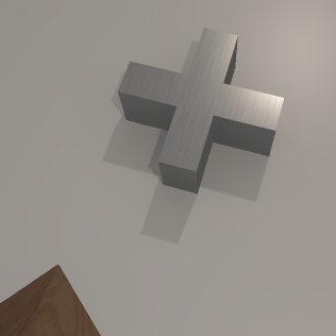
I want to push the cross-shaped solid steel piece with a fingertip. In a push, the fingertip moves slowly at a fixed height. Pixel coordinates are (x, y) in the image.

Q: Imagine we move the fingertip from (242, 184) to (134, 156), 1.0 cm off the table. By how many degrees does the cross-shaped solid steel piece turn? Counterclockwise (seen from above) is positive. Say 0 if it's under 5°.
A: -54
